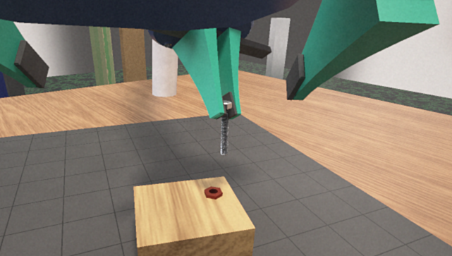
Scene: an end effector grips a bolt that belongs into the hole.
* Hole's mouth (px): (213, 191)
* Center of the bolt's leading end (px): (224, 154)
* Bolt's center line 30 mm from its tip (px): (224, 112)
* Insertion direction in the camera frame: [-0.03, 0.91, 0.41]
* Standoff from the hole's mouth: 28.3 mm
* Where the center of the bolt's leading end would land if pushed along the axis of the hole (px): (222, 189)
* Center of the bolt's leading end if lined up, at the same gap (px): (214, 155)
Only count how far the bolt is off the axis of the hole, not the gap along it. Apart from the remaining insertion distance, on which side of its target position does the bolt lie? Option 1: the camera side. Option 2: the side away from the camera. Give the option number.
2
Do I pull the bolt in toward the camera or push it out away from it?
Pull it in toward the camera, 3.2 mm.
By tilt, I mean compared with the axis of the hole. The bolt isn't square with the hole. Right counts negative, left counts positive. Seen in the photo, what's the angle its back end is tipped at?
2°
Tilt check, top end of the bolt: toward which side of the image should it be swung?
Right
